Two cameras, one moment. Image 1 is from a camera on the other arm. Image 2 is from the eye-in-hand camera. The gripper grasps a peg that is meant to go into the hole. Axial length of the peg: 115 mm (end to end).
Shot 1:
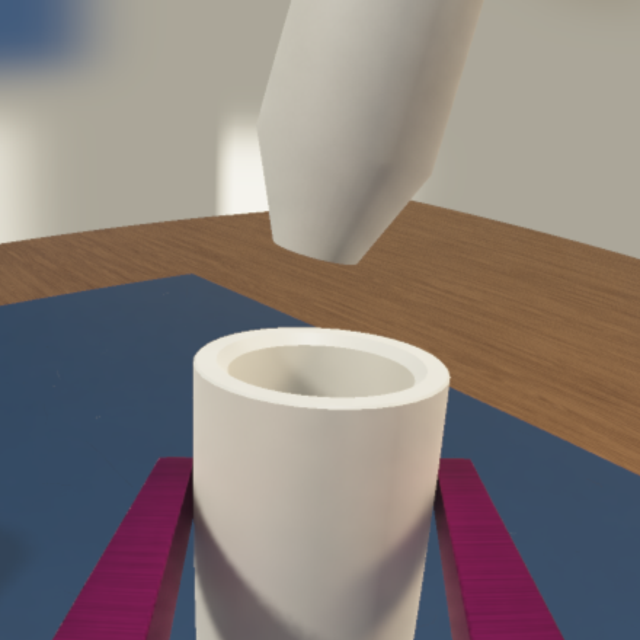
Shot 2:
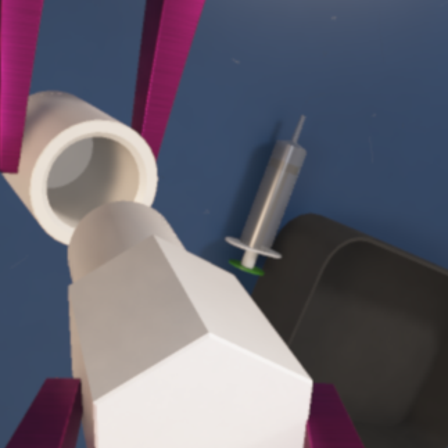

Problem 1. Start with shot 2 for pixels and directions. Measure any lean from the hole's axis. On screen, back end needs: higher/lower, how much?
Lower, 3°

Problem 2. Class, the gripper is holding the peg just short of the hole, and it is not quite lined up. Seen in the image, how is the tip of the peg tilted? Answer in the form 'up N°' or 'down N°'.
down 3°

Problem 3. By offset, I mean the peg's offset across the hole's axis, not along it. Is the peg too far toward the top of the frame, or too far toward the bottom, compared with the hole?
Too far toward the bottom

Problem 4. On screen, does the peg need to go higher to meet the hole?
Yes

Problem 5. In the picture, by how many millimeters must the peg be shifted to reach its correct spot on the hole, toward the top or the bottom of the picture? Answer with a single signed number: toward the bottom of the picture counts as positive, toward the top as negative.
-10.2 mm

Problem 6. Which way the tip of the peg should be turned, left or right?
It should be turned to the left.

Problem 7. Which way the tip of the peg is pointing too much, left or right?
It points too much to the right.
